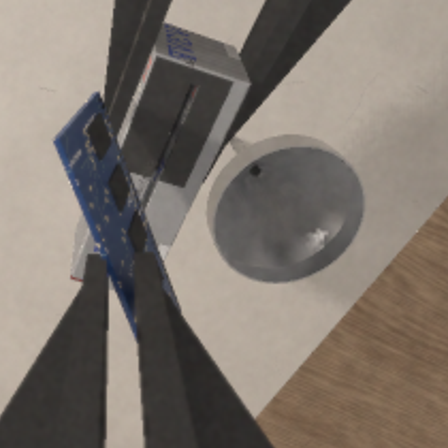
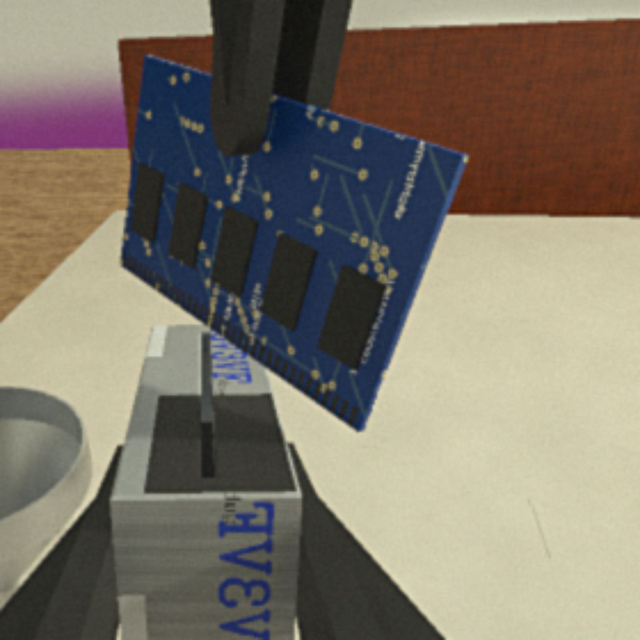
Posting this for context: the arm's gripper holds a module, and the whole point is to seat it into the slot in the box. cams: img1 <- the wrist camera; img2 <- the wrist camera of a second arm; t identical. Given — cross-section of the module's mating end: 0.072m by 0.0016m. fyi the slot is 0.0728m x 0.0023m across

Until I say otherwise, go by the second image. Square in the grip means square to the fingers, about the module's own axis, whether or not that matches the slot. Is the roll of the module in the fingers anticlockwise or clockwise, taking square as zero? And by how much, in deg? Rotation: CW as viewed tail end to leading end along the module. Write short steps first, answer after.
Across its leading end, its midline runs from (125, 268) to (354, 427)
Square in the fingers, that would run from (169, 266) to (300, 438)
So it's rolled about 19° anticlockwise
Answer: 19° anticlockwise
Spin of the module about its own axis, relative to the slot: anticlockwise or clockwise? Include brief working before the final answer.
Across its leading end, its midline runs from (125, 268) to (354, 427)
Matched to the slot, that would run from (218, 272) to (224, 435)
So it's rolled about 40° anticlockwise
Answer: Anticlockwise
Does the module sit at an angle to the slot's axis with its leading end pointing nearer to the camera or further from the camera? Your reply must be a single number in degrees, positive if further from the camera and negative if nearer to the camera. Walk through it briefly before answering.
If it were straight, the module would be seen about 72° from end-on
It's seen about 65° from end-on
Its tail end leans 72 - 65 = 7° nearer to the camera, so its leading end points further from the camera
Answer: 7
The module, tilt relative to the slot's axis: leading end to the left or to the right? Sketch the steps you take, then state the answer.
Leading end at (221, 334)
30 mm back along its center line: (254, 182)
If it were straight, that would be at (220, 175)
The difference has a component of 32.8 px to the right
At about 5.65 px/mm, that's 32.8 / 5.65 = 5.8 mm
Its tail end leans asin(5.8 / 30) = 11° that way, so its leading end points to the left
Answer: Left
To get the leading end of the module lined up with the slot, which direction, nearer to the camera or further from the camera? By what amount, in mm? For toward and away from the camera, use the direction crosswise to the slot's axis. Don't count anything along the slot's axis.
0.1 mm further
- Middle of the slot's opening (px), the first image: (149, 192)
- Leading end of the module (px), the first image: (140, 209)
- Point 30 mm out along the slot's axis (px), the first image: (152, 254)
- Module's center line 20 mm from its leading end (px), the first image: (131, 240)
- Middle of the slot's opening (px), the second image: (206, 385)
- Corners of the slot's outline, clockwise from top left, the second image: (200, 332), (209, 332), (215, 474), (200, 474)
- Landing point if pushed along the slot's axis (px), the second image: (221, 385)
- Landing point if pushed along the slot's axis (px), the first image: (140, 188)
